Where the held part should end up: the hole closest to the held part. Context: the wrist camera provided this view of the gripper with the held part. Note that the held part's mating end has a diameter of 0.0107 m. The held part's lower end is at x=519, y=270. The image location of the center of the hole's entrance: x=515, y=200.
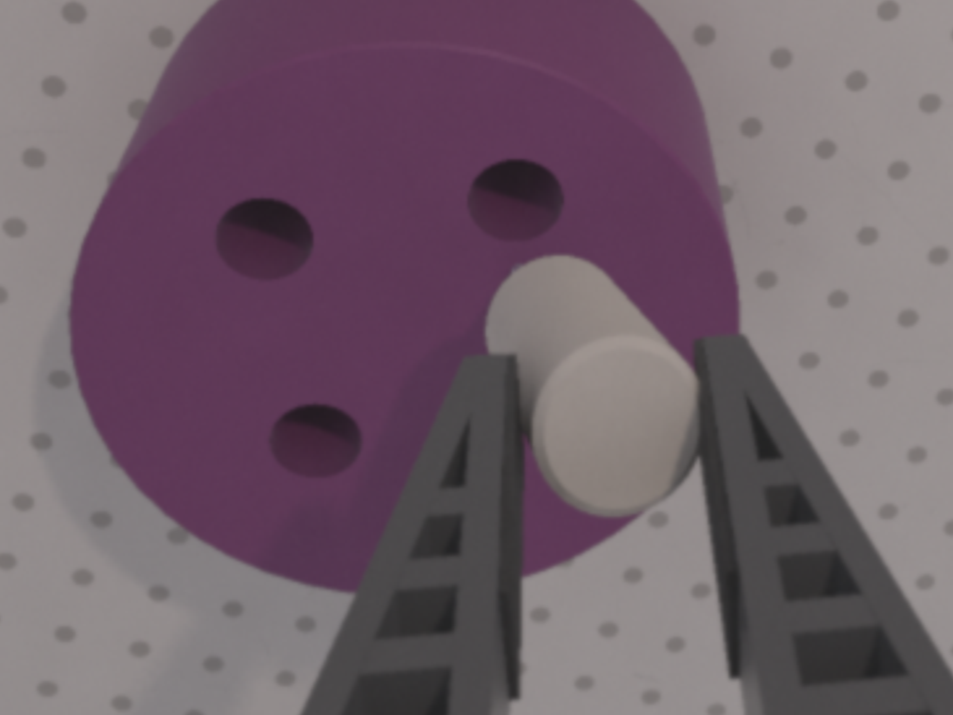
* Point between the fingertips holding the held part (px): x=608, y=394
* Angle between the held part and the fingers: 24°
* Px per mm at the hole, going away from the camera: 6.0
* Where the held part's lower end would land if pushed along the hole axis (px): x=519, y=268
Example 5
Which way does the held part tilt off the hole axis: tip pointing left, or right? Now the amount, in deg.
Left, 7°
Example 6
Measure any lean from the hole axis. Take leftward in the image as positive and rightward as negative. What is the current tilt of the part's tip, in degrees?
7°
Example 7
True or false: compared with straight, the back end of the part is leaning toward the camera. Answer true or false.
true
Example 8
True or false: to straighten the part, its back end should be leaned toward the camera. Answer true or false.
false
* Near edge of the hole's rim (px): x=516, y=159
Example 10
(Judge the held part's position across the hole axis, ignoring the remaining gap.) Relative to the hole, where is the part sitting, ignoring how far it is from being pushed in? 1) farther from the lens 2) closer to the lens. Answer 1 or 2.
1
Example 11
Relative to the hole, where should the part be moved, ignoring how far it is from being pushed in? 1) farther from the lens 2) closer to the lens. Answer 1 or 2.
2
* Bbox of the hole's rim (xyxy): [467, 159, 563, 241]
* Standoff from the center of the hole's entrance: 0.6 mm
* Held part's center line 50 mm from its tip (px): x=574, y=355
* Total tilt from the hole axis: 25°
